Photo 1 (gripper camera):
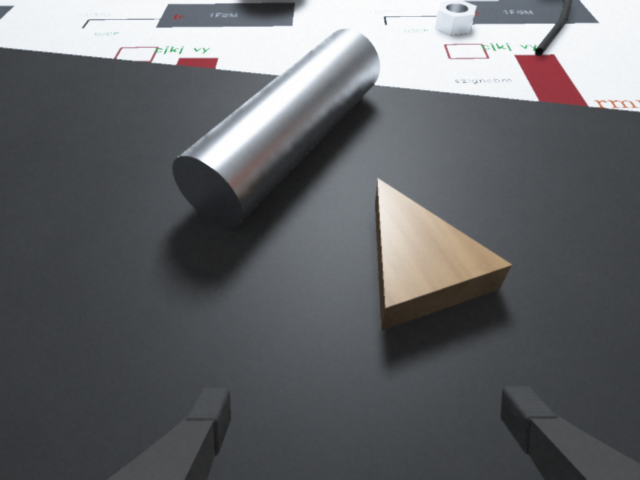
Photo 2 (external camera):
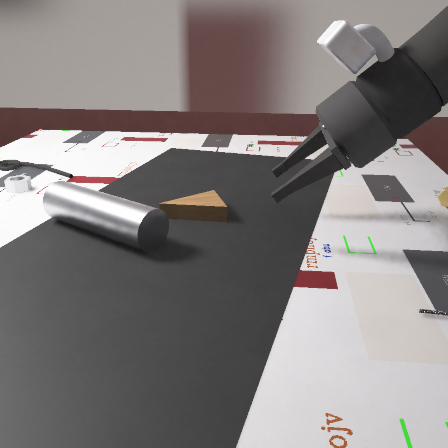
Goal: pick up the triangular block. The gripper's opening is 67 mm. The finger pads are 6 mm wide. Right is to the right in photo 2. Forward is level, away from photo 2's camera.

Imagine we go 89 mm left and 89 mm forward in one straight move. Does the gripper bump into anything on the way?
No
